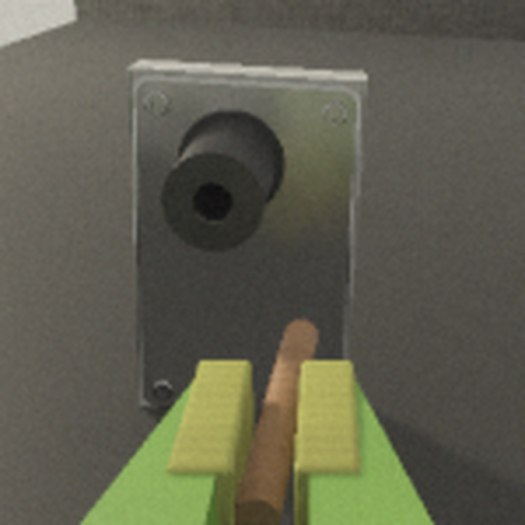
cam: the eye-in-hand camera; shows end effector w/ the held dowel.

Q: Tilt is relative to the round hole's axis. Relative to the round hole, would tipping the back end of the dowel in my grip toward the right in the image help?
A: Yes
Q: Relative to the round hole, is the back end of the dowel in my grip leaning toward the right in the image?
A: No
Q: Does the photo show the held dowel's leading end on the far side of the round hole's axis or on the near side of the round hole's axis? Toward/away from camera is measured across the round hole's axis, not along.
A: Far side
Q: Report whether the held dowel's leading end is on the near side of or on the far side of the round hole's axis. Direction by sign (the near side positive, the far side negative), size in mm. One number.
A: -16.7
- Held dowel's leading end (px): (300, 334)
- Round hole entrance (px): (212, 203)
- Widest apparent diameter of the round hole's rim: 39 px
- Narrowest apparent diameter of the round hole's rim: 36 px
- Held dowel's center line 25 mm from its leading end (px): (284, 400)
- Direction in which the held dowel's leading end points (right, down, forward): [0.07, -0.36, 0.93]
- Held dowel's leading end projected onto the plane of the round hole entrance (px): (303, 313)
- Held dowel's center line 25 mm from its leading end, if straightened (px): (293, 404)
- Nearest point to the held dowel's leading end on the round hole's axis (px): (205, 219)
